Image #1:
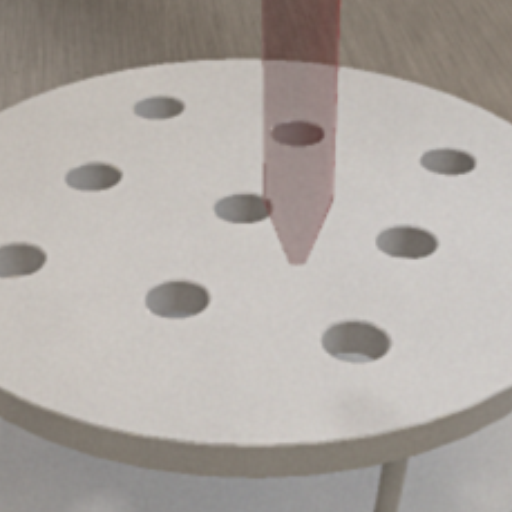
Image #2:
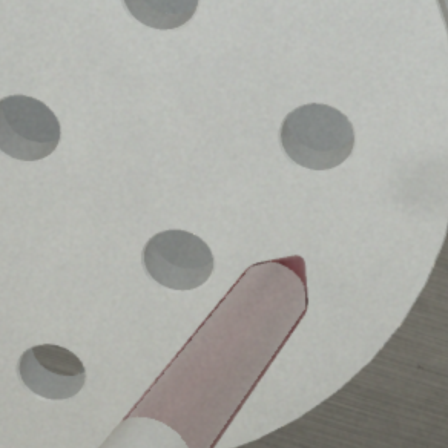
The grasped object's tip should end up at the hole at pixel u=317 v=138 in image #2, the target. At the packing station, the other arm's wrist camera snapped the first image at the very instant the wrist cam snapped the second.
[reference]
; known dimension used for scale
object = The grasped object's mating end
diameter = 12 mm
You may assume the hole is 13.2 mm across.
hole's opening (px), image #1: (355, 340)
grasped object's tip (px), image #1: (297, 262)
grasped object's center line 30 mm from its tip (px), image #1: (300, 74)
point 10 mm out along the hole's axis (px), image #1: (361, 295)
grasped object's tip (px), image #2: (297, 262)
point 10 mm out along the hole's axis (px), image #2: (310, 165)
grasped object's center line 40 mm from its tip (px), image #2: (193, 401)
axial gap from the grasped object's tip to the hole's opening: 20 mm
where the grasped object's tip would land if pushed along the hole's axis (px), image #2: (311, 204)
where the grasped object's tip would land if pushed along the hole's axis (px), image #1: (290, 353)
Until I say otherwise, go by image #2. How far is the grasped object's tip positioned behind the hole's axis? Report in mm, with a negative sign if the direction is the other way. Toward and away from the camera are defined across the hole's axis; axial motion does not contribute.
13
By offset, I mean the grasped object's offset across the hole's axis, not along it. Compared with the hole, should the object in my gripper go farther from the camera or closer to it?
It should go closer to the camera.
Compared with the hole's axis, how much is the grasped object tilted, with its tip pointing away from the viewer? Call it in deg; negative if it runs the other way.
0.1
